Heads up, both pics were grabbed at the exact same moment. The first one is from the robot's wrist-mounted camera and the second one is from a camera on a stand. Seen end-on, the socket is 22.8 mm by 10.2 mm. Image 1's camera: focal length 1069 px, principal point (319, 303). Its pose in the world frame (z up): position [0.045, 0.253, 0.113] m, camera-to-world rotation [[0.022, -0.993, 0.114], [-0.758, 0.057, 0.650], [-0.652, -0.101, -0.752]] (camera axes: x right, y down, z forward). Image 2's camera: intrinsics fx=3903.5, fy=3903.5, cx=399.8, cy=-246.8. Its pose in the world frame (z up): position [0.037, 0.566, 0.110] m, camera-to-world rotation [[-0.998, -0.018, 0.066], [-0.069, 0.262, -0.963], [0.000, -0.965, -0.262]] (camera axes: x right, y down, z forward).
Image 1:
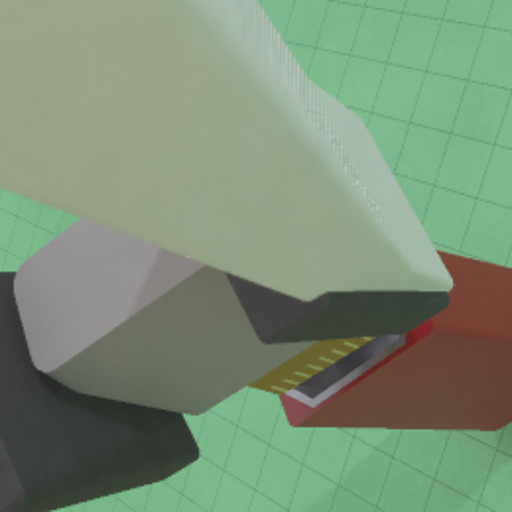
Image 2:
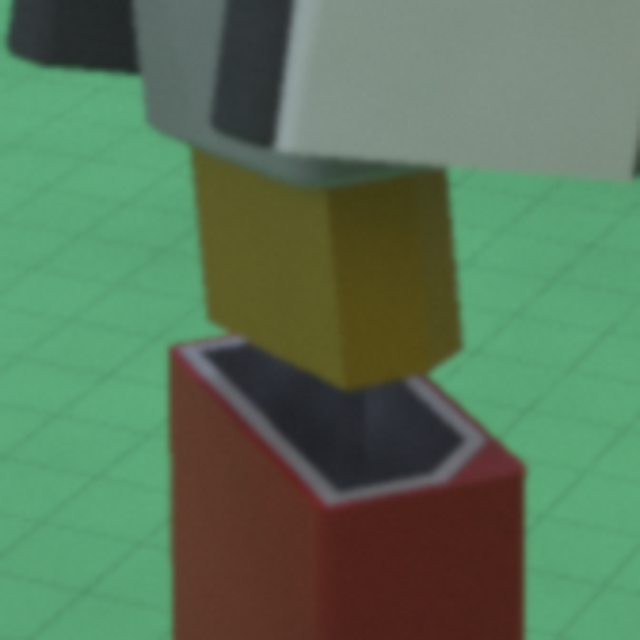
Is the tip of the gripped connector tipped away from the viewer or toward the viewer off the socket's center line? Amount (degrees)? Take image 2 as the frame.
toward, 10°
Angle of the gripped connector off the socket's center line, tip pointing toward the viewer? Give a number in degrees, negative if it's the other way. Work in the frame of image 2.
10
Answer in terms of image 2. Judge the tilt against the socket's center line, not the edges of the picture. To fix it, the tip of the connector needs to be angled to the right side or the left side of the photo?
It needs to be angled to the left side.
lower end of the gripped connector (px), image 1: (317, 334)
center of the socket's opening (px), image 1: (340, 335)
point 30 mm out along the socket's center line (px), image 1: (166, 314)
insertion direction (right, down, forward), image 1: [0.65, 0.10, 0.75]
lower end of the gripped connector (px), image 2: (342, 342)
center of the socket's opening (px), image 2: (340, 405)
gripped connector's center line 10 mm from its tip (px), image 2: (328, 185)
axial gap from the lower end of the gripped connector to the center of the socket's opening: 4 mm
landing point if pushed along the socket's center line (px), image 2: (343, 407)
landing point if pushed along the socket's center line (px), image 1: (339, 336)
